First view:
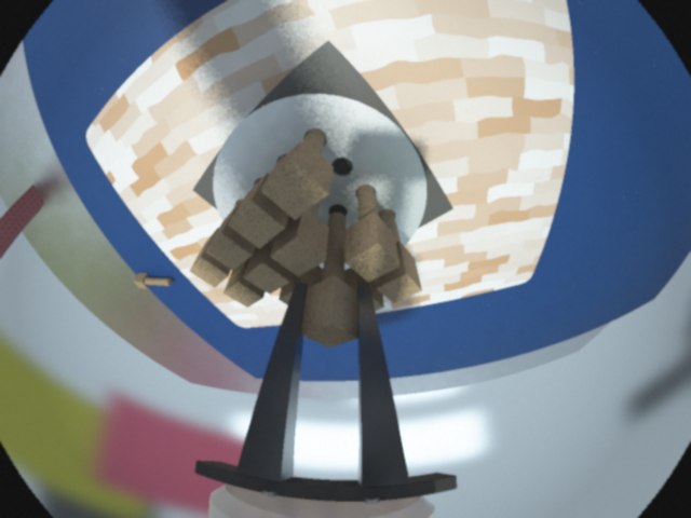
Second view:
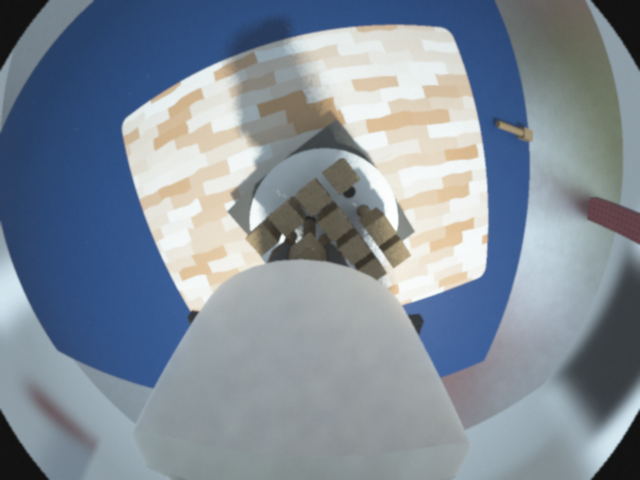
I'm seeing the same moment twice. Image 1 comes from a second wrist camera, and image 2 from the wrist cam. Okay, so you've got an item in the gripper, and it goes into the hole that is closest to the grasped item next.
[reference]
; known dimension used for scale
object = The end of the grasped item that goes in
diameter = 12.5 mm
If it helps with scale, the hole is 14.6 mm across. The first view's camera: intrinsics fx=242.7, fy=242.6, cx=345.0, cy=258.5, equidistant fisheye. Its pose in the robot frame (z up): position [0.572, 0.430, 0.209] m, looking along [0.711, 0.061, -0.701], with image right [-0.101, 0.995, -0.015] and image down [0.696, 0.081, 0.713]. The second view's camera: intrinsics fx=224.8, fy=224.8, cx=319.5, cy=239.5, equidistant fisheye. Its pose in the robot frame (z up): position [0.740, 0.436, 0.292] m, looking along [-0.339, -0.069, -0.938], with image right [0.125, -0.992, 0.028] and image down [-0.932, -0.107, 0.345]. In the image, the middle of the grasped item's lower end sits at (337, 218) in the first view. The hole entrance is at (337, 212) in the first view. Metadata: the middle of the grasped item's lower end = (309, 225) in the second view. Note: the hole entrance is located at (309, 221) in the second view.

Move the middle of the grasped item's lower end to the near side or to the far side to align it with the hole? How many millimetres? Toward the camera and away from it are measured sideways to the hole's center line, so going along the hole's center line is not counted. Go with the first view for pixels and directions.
far side, 0.9 mm

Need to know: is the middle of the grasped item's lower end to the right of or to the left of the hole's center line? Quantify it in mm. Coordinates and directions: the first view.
left, 0.1 mm
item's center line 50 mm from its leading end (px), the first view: (333, 270)
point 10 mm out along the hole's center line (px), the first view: (337, 220)
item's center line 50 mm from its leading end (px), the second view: (308, 242)
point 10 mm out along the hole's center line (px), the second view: (309, 224)
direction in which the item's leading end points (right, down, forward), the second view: [-0.03, -0.35, 0.94]
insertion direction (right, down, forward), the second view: [-0.03, -0.35, 0.94]
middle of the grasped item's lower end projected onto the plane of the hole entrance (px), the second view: (309, 222)
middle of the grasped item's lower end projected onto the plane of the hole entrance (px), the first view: (337, 211)
